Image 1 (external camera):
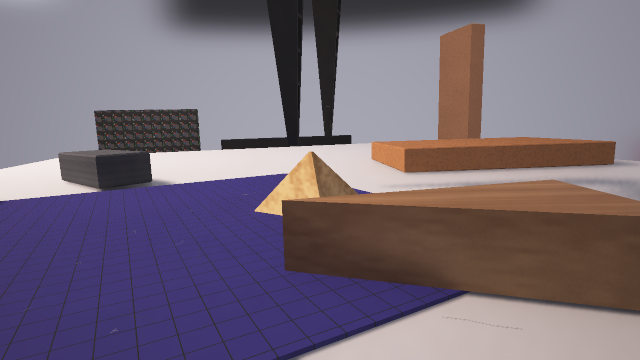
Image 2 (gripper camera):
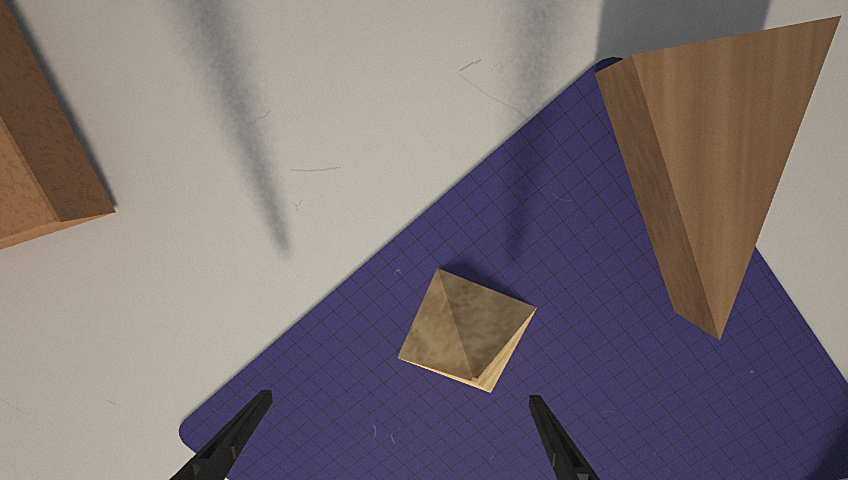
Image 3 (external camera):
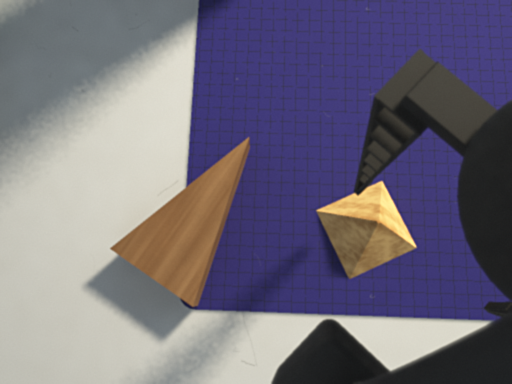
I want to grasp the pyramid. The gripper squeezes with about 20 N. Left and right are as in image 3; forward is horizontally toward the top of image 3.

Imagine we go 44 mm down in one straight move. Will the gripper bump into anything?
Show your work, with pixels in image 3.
Path of the gripper's tip: (421, 247) to (398, 254)
Height above the table: 36 mm to -7 mm
After 29 mm, a finger hits the pyramid at (348, 205).
Answer: Yes.
